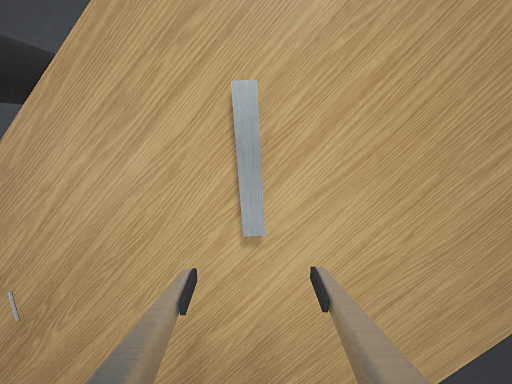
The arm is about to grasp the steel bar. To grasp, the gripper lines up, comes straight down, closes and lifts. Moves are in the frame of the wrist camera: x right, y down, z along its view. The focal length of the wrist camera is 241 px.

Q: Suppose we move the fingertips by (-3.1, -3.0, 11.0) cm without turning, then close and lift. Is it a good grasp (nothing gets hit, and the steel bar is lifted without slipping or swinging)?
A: No

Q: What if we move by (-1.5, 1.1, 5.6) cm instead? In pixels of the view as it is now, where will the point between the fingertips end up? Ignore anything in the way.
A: (234, 262)

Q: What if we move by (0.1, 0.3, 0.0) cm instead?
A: (254, 278)
